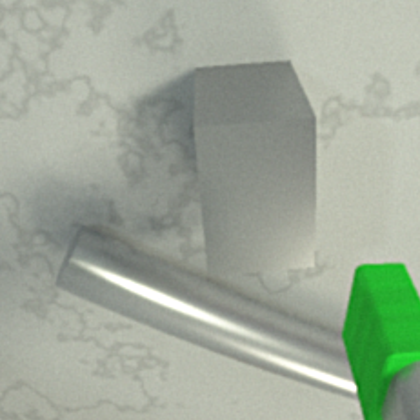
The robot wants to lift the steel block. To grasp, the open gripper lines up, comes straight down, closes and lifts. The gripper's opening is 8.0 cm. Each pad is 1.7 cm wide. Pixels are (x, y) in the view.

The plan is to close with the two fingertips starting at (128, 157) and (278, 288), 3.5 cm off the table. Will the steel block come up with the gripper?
No.
